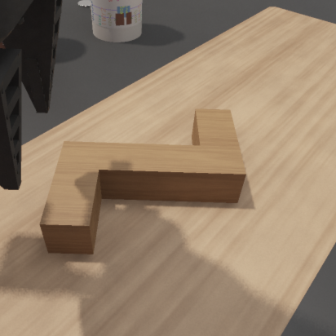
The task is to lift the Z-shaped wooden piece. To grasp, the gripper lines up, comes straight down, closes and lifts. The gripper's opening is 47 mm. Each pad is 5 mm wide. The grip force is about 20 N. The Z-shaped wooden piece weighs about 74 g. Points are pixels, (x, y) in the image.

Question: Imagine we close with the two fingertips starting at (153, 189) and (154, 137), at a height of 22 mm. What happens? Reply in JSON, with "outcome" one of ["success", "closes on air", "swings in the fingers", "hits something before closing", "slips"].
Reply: {"outcome": "success"}
